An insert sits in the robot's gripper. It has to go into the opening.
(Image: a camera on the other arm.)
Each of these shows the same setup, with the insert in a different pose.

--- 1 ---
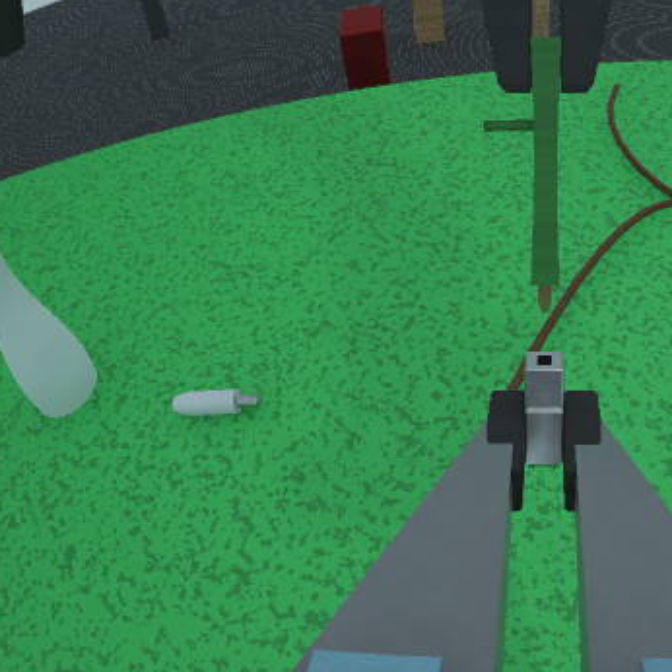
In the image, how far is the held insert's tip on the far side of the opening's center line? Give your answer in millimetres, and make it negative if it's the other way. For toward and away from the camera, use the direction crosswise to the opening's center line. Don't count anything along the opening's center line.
0.0
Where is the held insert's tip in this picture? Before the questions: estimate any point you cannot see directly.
[544, 310]

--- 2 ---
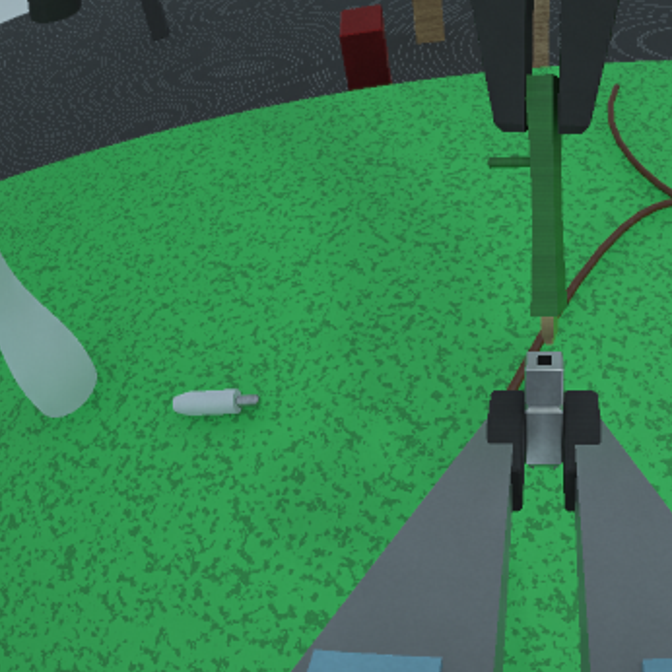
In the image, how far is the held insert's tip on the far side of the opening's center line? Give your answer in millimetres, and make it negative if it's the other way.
0.0
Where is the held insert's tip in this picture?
[550, 343]

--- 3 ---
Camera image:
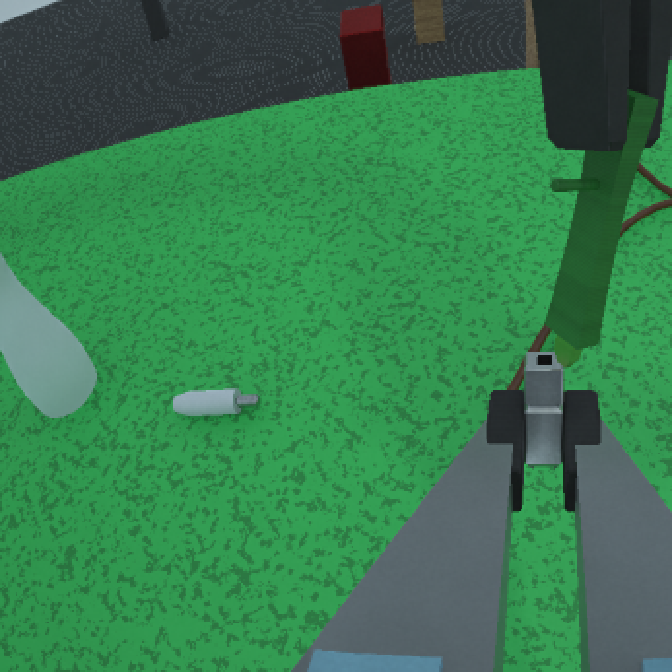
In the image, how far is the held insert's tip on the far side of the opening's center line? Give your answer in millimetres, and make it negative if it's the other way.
-7.9
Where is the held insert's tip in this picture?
[564, 364]

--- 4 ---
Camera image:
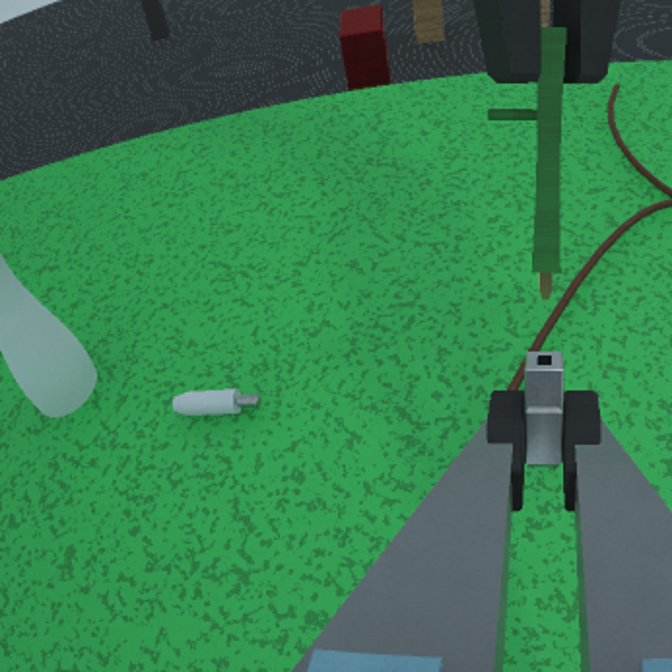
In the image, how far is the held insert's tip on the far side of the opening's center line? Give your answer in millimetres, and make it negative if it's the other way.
2.1
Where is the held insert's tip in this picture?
[545, 298]

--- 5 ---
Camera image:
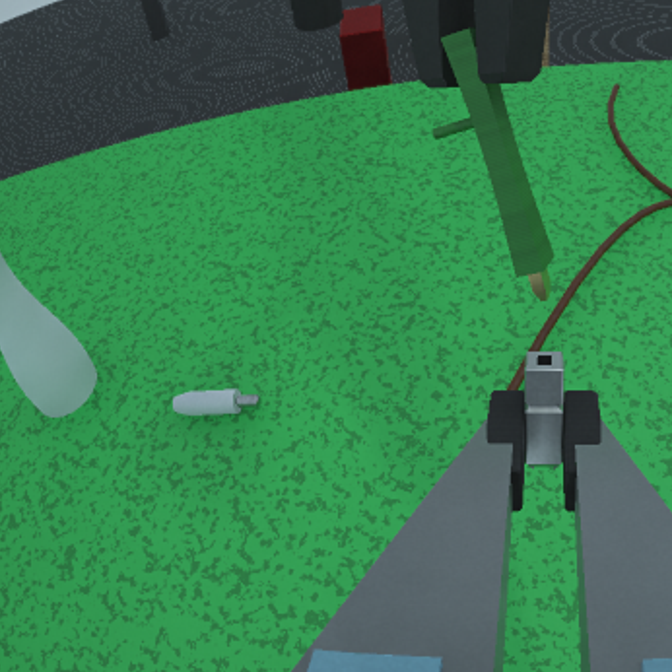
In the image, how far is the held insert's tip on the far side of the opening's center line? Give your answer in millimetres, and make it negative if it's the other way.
-2.3
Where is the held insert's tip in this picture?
[545, 298]

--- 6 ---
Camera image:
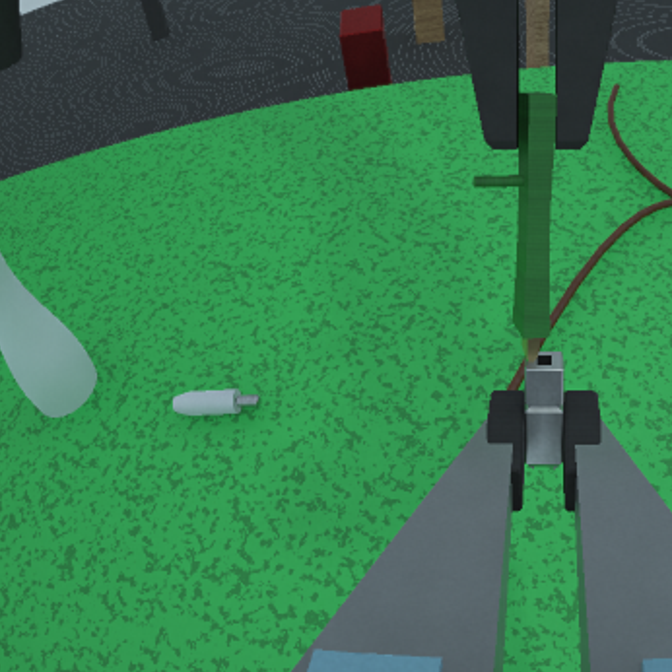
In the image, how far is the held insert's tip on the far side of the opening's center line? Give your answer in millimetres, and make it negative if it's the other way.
-0.6
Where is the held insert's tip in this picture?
[529, 359]

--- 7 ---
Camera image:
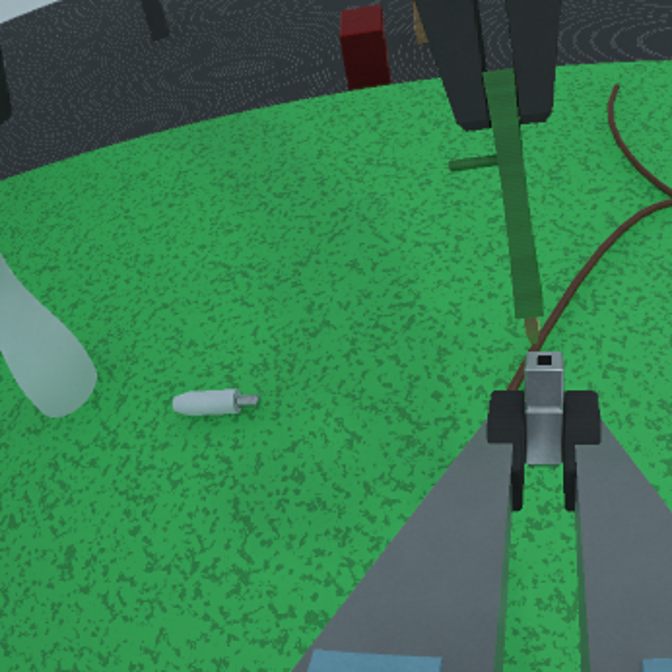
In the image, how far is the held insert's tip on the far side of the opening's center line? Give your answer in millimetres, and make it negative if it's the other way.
-2.3
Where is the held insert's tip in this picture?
[534, 341]

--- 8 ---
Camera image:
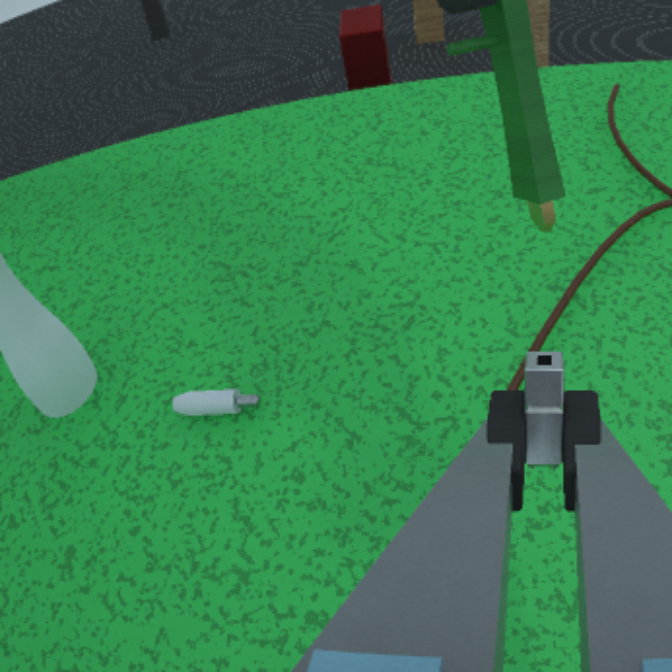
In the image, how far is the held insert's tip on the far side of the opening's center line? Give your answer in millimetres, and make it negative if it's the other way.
-3.7
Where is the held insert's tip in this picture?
[545, 230]
